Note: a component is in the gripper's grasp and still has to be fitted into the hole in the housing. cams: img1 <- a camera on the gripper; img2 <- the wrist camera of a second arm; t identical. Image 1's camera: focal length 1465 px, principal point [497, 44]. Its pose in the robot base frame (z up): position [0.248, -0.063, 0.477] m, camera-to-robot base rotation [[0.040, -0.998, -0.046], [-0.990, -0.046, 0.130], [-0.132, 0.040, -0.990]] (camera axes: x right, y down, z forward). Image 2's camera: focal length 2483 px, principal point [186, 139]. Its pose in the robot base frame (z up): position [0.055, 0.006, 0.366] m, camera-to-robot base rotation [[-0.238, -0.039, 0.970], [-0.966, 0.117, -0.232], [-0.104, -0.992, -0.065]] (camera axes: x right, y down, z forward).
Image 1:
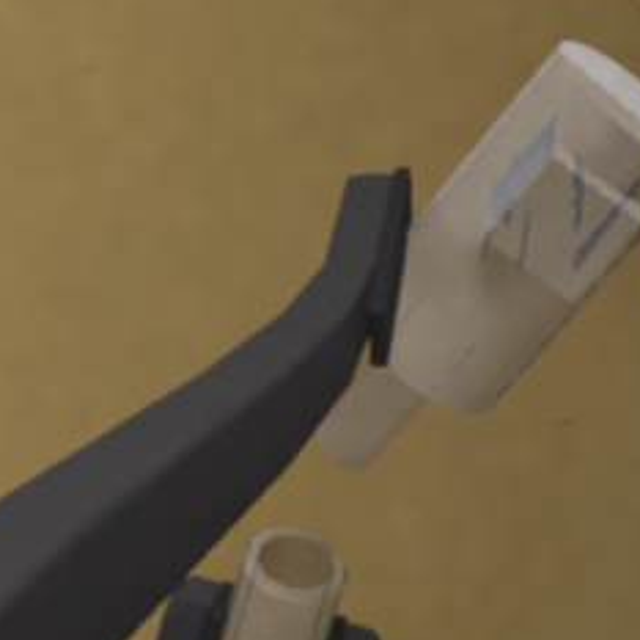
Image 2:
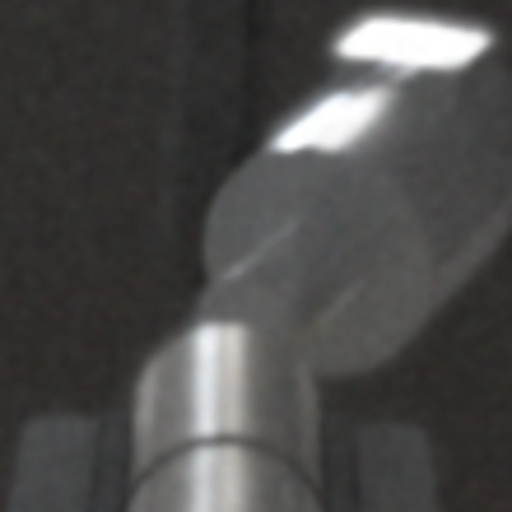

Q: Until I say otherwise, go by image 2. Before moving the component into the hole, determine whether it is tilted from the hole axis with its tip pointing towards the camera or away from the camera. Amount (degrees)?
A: 2° towards
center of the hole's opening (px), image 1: [296, 561]
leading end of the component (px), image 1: [342, 444]
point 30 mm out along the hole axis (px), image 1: [374, 299]
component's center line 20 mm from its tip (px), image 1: [470, 295]
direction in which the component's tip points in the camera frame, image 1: [-0.61, 0.75, 0.27]
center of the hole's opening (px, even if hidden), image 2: [227, 405]
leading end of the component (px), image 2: [245, 326]
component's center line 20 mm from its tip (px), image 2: [347, 233]
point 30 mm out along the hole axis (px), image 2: [230, 221]
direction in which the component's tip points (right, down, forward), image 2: [-0.38, 0.26, -0.89]
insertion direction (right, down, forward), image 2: [-0.02, 0.32, -0.95]
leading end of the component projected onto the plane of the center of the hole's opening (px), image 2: [245, 420]
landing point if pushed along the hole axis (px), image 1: [308, 558]
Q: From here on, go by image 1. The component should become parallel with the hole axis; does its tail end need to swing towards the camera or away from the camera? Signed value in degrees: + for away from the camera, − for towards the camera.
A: -2
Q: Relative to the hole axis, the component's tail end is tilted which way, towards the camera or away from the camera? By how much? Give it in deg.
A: 2° away
